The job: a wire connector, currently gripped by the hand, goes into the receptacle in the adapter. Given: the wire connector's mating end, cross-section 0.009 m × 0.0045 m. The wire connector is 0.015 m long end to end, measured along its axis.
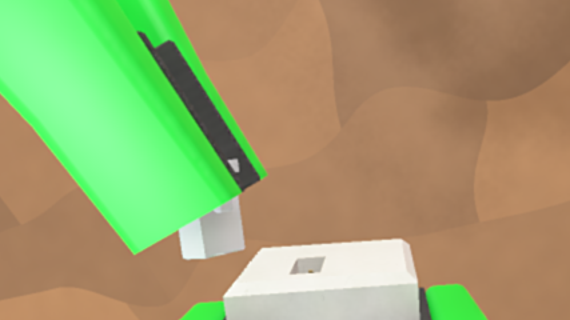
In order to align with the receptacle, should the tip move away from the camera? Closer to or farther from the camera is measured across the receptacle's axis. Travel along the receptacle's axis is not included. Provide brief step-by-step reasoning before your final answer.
Tip at (215, 254), receptacle at (308, 265)
Gap along the axis ≈ 1.7 mm
Pushed straight in, it lands at (216, 264)
Its miss has a component of 12.0 px away from the camera
Scale that way ≈ 1.63 px/mm
Offset = 12.0 / 1.63 = 7.4 mm
Answer: No

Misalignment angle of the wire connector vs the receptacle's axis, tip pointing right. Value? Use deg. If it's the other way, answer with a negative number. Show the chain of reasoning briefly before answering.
Tip at (215, 254)
10 mm back along its center line: (206, 192)
If it were straight, that would be at (205, 193)
The difference has a component of 0.0 px right
At about 6.75 px/mm, that's 0.0 / 6.75 = 0.0 mm
Its rear end leans asin(0.0 / 10) = 0° that way
Answer: 0

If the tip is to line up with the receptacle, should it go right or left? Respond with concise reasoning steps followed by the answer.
Tip at (215, 254), receptacle at (308, 265)
Gap along the axis ≈ 1.7 mm
Pushed straight in, it lands at (216, 264)
Its miss has a component of 90.4 px left
Scale that way ≈ 6.52 px/mm
Offset = 90.4 / 6.52 = 13.9 mm
Answer: Right

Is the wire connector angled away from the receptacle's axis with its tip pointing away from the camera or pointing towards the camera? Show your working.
If it were straight, the wire connector would be seen about 76° from end-on
It's seen about 84° from end-on
Its rear end leans 84 - 76 = 8° away from the camera, so its tip points towards the camera
Answer: Towards

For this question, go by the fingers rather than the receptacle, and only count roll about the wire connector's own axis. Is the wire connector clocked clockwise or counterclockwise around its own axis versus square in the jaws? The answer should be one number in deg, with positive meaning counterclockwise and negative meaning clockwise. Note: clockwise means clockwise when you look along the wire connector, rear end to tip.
-27

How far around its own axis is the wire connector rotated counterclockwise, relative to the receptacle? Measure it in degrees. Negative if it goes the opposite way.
-27

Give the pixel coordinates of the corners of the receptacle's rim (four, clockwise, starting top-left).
(297, 258), (325, 256), (320, 272), (288, 274)

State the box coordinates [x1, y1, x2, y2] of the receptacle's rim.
[288, 256, 325, 274]

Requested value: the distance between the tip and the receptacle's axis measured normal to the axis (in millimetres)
15.7
